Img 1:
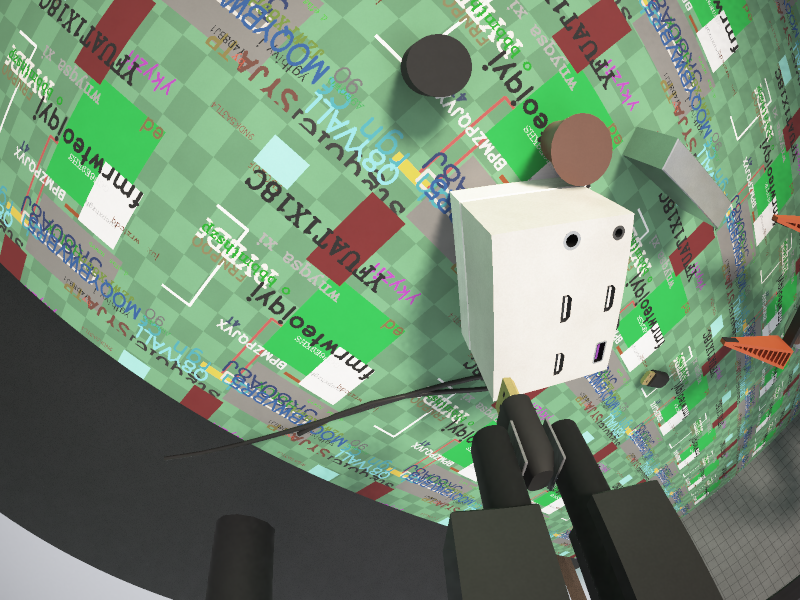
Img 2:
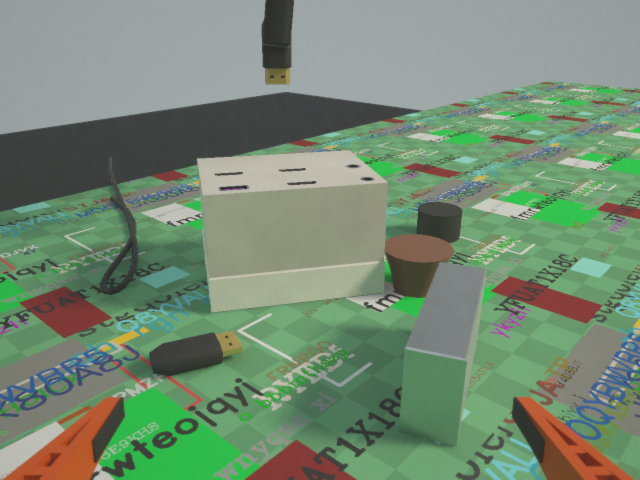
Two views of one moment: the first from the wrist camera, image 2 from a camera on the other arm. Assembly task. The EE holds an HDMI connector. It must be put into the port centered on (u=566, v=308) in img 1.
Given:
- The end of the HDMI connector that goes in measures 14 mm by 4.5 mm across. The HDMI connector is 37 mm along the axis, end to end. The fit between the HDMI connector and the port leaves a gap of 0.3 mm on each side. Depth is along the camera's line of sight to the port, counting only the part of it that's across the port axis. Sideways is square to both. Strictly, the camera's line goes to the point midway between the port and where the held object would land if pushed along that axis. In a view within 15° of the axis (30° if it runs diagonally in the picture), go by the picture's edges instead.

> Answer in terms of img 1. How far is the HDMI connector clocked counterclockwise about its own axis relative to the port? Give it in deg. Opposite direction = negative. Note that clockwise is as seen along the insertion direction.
-10
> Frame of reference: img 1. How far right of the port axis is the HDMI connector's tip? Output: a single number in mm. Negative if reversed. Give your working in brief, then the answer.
Tip at [504, 391], port at [566, 308]
Gap along the axis ≈ 38.3 mm
Pushed straight in, it lands at [473, 328]
Its miss has a component of 87.6 px left
Scale that way ≈ 2.3 px/mm
Offset = 87.6 / 2.3 = 38.1 mm
=> -38.1
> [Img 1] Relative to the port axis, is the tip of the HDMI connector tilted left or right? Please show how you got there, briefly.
Tip at [504, 391]
30 mm back along its center line: [532, 461]
If it were straight, that would be at [536, 460]
The difference has a component of 3.4 px left
At about 3.38 px/mm, that's 3.4 / 3.38 = 1.0 mm
Its back end leans asin(1.0 / 30) = 2° that way, so its tip points right
=> Right
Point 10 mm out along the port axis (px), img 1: [576, 321]
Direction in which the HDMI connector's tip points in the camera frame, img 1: [-0.09, -0.51, 0.86]
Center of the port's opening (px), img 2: [292, 170]
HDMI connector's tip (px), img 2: [277, 84]
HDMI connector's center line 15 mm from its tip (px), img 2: [277, 56]
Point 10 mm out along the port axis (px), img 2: [292, 151]
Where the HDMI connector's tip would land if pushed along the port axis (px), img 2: [279, 150]
